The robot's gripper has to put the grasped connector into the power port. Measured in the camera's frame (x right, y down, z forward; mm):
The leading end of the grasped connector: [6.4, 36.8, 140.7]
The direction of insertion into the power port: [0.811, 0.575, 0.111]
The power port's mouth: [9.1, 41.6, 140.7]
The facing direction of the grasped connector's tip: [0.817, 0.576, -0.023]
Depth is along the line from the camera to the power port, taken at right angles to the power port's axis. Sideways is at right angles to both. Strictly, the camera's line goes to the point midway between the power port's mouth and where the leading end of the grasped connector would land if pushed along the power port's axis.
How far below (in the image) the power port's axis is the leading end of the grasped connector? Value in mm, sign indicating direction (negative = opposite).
-2
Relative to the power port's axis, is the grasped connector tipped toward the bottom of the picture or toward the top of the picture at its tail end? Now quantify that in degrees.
1 deg up
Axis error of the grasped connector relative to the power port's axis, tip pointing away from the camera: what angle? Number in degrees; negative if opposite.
-8
